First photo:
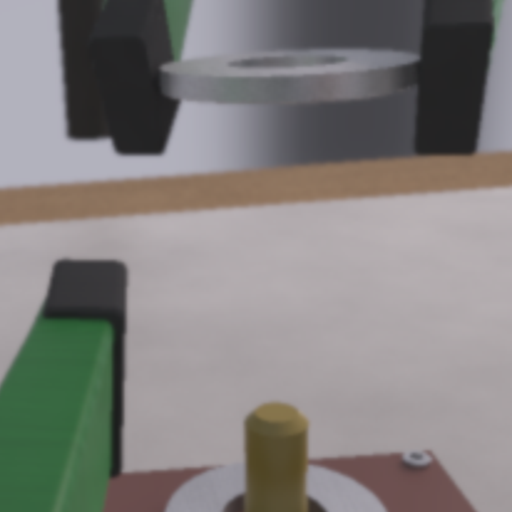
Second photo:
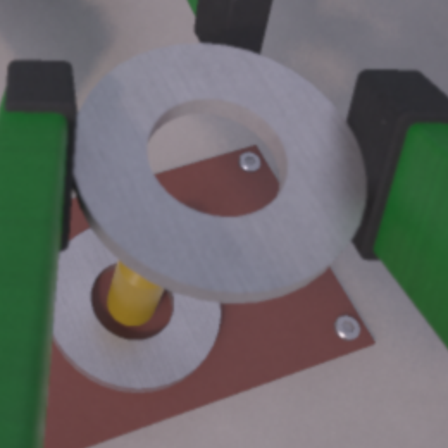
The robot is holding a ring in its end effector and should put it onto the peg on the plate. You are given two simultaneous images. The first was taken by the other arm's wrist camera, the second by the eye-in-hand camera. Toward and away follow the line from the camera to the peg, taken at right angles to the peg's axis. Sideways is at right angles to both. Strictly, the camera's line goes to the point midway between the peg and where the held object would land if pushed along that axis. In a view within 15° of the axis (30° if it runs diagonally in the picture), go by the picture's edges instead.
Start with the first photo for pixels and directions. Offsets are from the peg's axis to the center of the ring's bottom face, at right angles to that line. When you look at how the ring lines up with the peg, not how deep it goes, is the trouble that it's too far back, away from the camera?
Yes
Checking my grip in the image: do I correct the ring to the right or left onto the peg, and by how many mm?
Left, 1.0 mm
